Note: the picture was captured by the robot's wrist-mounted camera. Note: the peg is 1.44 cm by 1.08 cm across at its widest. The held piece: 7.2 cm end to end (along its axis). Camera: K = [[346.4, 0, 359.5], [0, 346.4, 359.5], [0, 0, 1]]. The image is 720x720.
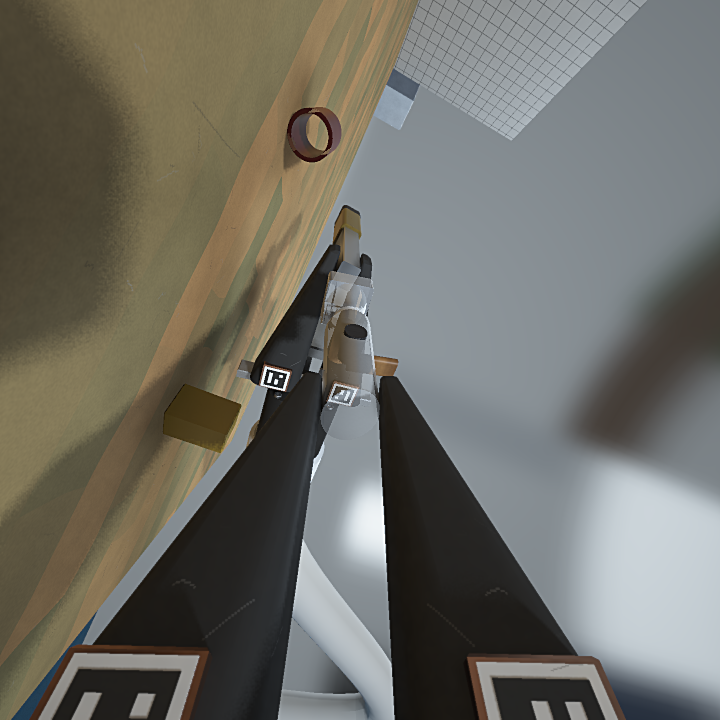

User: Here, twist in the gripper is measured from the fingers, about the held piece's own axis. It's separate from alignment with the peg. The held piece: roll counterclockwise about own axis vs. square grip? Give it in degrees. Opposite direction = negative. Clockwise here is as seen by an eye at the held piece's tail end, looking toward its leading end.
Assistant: -12
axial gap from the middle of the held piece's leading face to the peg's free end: 22.0 mm

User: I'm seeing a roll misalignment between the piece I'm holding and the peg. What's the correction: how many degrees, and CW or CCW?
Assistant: 14° CW

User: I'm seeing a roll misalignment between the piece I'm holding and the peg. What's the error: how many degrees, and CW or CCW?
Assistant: 14° CCW
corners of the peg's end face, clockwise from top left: (343, 260), (361, 269), (348, 292), (330, 283)

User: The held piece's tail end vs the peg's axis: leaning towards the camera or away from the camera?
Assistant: away

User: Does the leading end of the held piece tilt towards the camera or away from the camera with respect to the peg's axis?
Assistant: towards
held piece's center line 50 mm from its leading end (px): (348, 369)

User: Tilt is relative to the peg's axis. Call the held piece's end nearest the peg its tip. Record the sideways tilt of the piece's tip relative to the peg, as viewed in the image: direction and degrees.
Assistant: Left, 2°

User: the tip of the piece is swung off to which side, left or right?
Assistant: left
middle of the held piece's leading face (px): (345, 296)
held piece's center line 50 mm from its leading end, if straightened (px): (344, 361)
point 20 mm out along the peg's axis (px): (345, 294)
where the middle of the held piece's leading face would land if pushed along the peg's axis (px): (346, 277)
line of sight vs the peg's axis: 24°
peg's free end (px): (346, 276)

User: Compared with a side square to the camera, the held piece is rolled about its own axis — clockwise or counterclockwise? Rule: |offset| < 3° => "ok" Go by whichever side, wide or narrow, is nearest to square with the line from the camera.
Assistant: clockwise
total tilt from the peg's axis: 4°
